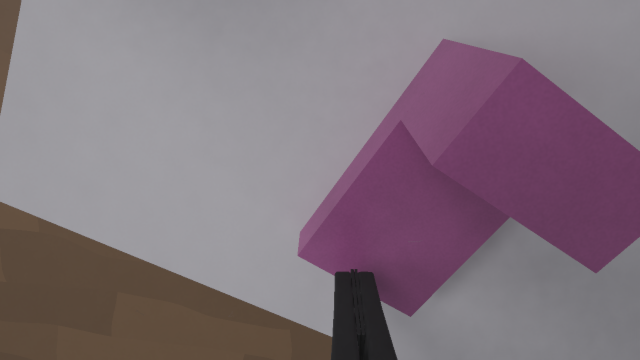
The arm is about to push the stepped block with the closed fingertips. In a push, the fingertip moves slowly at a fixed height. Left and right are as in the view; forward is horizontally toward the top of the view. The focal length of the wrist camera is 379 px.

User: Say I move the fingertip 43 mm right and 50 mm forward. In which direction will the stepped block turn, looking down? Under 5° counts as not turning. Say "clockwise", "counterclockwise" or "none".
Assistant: none
